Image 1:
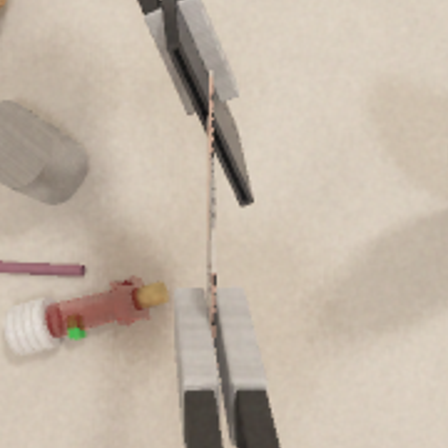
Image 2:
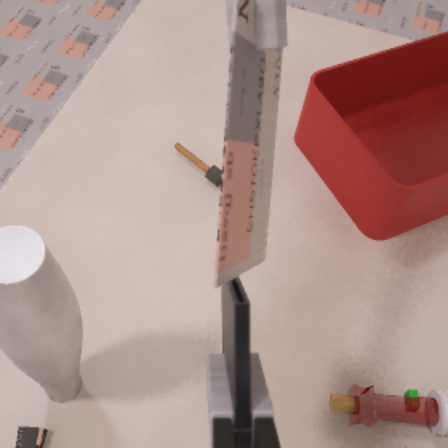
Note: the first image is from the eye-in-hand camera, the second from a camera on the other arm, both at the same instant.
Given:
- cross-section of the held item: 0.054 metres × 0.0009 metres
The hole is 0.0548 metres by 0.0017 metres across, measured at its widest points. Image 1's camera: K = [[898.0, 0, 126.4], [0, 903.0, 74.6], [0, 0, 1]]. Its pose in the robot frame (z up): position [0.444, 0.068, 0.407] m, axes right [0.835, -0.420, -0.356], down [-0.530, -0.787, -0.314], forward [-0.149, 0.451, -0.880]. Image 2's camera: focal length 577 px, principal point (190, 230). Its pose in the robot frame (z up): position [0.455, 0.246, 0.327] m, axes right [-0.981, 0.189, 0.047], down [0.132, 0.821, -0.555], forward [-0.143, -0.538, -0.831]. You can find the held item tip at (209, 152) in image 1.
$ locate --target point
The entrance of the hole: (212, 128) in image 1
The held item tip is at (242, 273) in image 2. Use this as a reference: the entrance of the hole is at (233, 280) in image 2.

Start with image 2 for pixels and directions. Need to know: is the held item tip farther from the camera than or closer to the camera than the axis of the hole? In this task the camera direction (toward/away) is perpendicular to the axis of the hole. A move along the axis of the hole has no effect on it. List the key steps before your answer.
Image 2: tip at (242, 273), hole at (233, 280)
Image 1: tip at (209, 152), hole at (212, 128)
Let g be the gap along the axis, d the offset away from image 2's camera, and s the offset to the right in image 2
s ≈ 3.0 mm
In image 2 it looks 2.5 mm out along the axis: 0.98 g + 0.22 d = 2.5
In image 1 it looks 6.8 mm out along the axis: 0.49 g + 0.86 d + 0.12 s = 6.8
Solving: g = 1.0 mm, d = 6.9 mm
Answer: Farther
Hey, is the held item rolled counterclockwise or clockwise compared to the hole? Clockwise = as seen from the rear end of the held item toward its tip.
Clockwise
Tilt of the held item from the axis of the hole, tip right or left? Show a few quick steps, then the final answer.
Tip at (242, 273)
50 mm back along its center line: (254, 120)
If it were straight, that would be at (241, 119)
The difference has a component of 12.9 px right
At about 3.14 px/mm, that's 12.9 / 3.14 = 4.1 mm
Its rear end leans asin(4.1 / 50) = 5° that way, so its tip points left
Answer: Left
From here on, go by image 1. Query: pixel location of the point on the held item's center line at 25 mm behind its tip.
(209, 203)
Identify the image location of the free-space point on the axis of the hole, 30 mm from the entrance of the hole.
(221, 184)
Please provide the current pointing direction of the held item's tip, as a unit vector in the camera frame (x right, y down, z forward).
[0.08, -0.46, 0.89]
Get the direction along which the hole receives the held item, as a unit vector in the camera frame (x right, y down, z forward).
[0.00, -0.43, 0.90]
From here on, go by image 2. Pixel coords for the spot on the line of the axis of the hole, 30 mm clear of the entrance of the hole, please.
(232, 187)
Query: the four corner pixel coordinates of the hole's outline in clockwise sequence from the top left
(225, 264), (230, 264), (244, 302), (238, 302)
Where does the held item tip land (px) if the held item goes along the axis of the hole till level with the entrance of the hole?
(242, 276)
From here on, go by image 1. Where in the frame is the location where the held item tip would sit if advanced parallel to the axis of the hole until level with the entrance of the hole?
(208, 150)
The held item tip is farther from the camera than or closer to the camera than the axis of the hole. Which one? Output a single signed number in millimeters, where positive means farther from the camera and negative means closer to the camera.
7.2
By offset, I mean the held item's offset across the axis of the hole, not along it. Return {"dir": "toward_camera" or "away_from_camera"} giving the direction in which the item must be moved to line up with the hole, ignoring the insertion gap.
{"dir": "toward_camera"}
